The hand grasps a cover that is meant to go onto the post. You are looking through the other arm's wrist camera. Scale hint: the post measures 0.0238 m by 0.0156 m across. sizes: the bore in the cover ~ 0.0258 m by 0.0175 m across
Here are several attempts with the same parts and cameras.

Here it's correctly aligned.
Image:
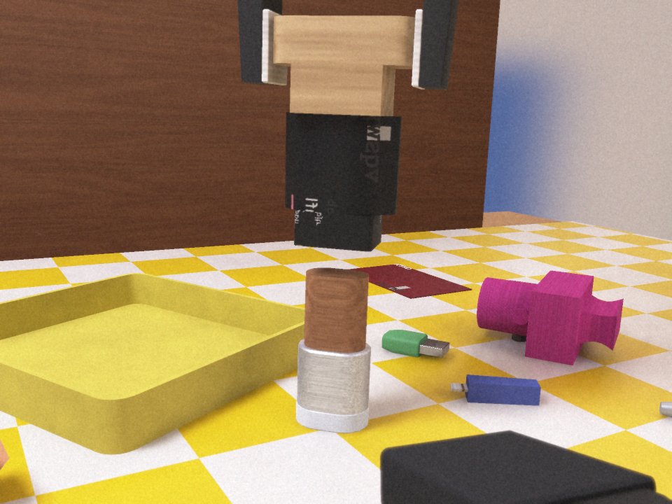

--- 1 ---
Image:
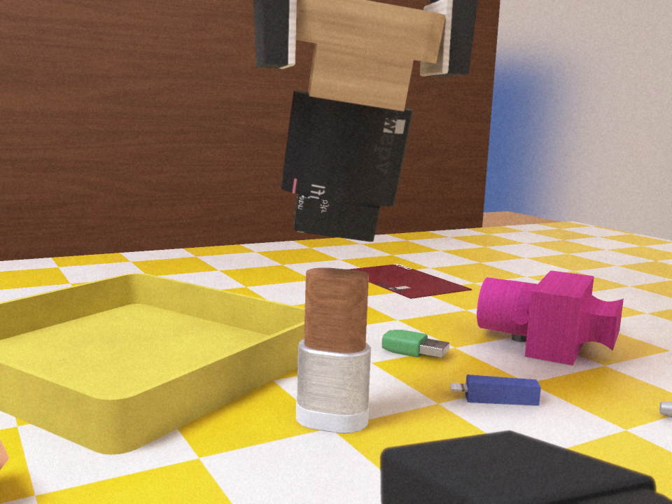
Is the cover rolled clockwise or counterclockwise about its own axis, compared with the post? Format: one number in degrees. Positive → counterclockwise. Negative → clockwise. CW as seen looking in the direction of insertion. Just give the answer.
18.1
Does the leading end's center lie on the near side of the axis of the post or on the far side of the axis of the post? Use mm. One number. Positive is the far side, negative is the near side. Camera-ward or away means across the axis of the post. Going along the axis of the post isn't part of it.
-1.0
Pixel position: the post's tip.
(337, 273)
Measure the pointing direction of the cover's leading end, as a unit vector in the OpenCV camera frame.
[-0.16, 0.94, 0.29]

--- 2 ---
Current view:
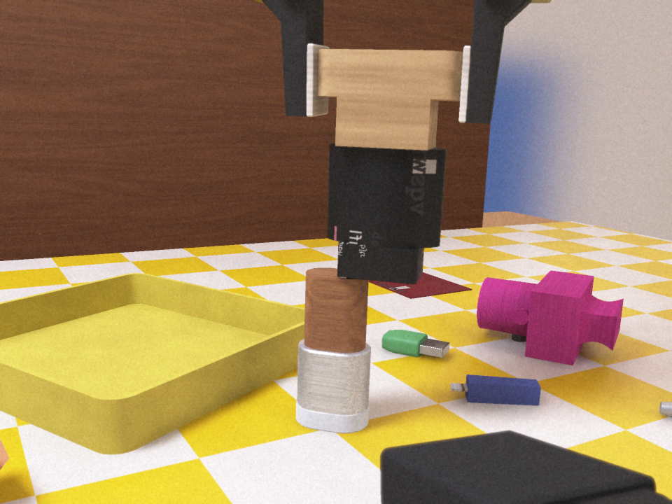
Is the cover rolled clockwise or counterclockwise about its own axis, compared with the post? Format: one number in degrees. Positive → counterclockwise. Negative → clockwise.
0.0
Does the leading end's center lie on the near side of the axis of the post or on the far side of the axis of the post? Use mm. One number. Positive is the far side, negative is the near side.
-2.0
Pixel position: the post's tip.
(337, 273)
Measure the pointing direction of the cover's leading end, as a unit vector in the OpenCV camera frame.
[-0.04, 0.98, 0.20]

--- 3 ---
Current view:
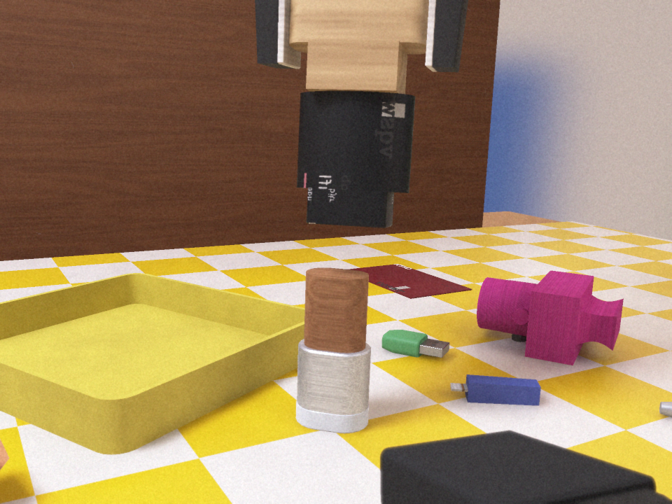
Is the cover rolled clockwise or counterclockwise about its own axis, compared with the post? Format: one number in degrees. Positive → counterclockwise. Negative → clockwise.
1.6
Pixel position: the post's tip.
(337, 273)
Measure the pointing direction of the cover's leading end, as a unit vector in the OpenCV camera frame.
[-0.05, 0.99, 0.09]

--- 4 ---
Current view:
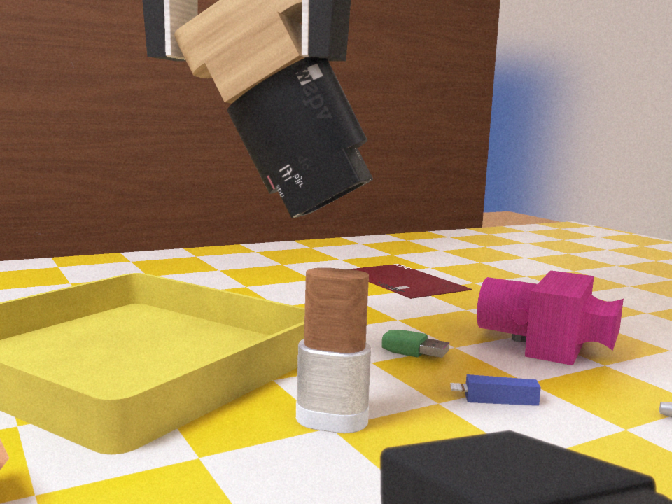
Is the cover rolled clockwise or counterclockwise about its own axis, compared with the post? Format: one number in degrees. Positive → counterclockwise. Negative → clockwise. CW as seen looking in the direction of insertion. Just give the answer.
-2.0
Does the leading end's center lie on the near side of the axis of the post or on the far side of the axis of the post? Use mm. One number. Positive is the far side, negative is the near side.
-2.8
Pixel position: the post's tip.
(337, 273)
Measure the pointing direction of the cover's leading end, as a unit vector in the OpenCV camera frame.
[0.45, 0.89, -0.01]

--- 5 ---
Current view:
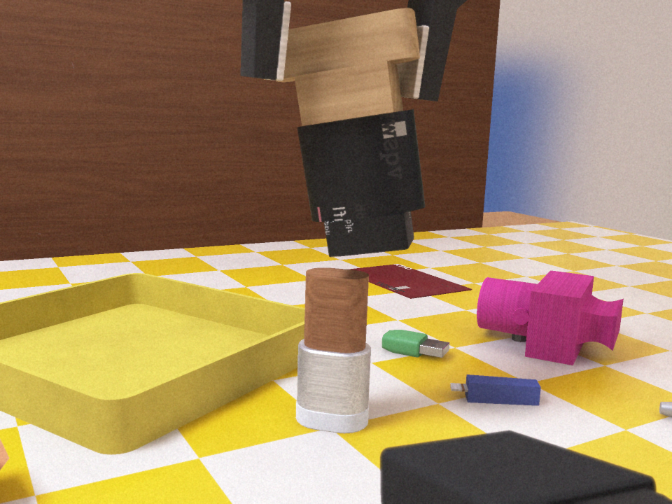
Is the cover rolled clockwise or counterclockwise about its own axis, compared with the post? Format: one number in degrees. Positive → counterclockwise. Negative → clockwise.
1.5
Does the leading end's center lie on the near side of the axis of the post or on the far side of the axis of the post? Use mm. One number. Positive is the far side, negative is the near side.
-3.2
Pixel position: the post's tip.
(337, 273)
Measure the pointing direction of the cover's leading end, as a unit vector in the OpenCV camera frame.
[0.15, 0.97, 0.18]

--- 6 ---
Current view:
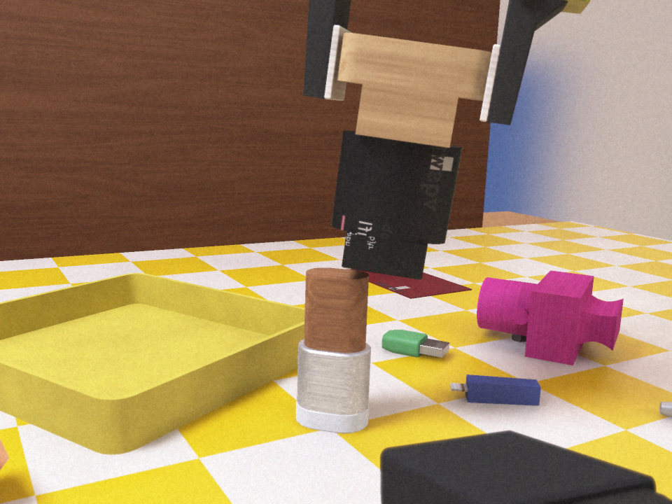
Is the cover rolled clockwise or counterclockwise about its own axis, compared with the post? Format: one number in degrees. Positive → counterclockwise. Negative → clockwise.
8.4
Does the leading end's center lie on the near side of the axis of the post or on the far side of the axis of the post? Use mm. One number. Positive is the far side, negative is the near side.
-3.2
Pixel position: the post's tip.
(337, 273)
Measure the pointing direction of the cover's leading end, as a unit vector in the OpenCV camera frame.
[-0.14, 0.96, 0.23]

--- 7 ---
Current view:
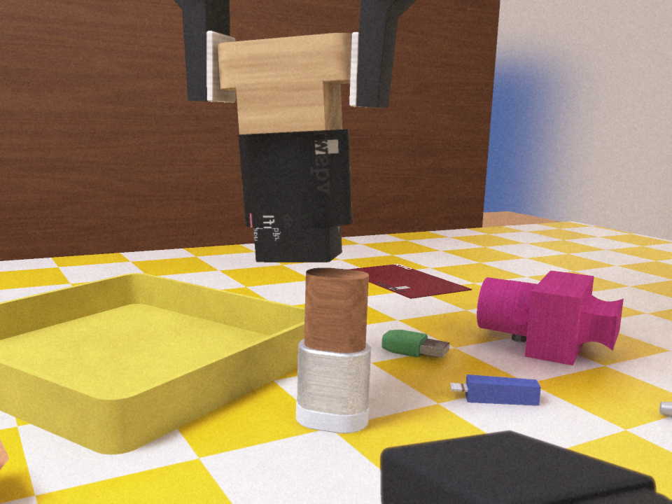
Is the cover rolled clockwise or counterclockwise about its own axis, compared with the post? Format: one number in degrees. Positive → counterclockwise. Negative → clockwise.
0.0
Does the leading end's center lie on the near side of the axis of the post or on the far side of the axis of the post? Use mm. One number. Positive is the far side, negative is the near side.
5.6
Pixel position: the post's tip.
(337, 273)
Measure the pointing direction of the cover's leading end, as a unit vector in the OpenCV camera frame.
[0.05, 0.98, 0.17]
